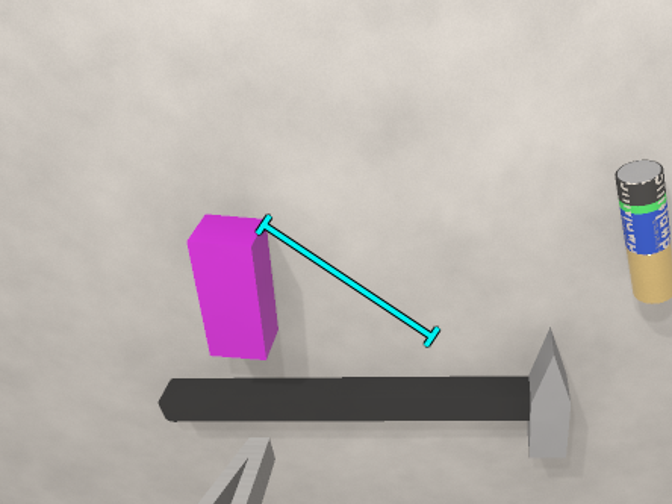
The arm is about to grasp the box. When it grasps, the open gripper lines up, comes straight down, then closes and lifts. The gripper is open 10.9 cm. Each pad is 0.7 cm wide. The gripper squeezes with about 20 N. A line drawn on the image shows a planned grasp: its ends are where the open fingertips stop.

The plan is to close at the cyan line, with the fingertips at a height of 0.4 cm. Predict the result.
A finger hits the box on the way in.
